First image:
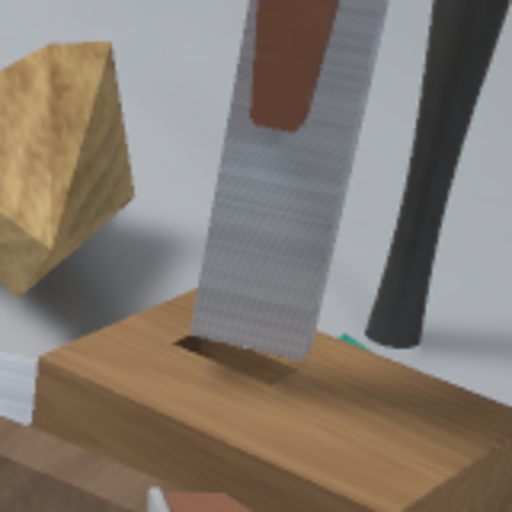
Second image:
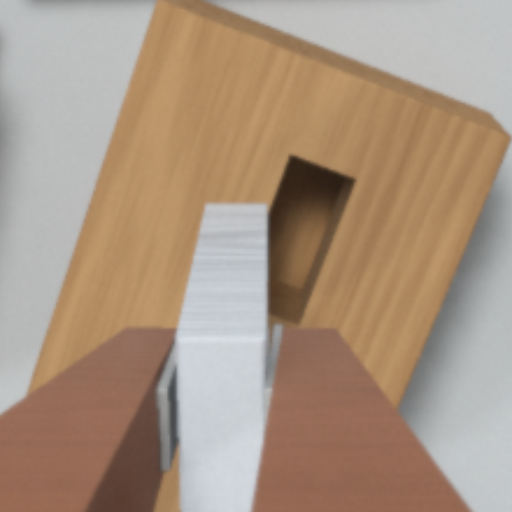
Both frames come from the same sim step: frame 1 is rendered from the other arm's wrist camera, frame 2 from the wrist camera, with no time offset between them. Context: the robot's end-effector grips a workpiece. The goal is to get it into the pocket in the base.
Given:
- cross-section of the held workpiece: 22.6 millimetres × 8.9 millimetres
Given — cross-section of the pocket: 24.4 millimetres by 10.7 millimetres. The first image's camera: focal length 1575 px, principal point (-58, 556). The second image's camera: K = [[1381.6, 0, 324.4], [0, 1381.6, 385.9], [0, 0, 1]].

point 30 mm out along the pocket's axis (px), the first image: (259, 216)
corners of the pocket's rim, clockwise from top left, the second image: (290, 153), (356, 179), (299, 325), (234, 301)
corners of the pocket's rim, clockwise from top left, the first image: (171, 343), (201, 329), (300, 369), (270, 385)
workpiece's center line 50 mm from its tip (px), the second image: (227, 388)
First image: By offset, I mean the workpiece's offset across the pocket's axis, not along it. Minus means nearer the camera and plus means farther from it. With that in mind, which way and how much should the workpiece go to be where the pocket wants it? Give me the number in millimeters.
+8.8 mm
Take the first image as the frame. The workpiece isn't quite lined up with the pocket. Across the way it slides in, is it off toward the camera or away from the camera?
toward
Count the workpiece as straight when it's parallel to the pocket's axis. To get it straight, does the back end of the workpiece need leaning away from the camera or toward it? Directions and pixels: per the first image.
Toward the camera
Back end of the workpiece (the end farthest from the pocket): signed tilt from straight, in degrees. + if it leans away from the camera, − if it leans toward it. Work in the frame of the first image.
2°
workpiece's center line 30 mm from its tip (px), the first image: (280, 192)
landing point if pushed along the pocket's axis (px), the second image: (241, 266)
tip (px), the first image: (250, 341)
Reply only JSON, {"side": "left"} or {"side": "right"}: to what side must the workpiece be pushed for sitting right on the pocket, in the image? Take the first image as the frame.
{"side": "left"}
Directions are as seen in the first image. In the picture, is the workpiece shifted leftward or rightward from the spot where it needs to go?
It's shifted rightward.
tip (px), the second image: (237, 279)
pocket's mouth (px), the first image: (234, 356)
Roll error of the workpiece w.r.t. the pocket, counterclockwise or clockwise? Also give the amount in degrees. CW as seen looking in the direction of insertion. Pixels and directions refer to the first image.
counterclockwise, 21°
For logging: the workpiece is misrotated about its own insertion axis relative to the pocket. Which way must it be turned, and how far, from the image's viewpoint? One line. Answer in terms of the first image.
clockwise 21 degrees
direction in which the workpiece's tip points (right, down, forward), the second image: [-0.04, -0.32, 0.95]
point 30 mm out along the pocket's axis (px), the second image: (289, 289)
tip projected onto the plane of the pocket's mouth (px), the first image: (244, 377)
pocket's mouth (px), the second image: (294, 241)
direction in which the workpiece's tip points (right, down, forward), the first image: [-0.08, 0.85, 0.52]
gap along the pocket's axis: 7.8 mm
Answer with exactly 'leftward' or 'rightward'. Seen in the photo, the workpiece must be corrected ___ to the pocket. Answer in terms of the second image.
rightward
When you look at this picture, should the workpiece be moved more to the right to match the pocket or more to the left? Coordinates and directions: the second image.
right
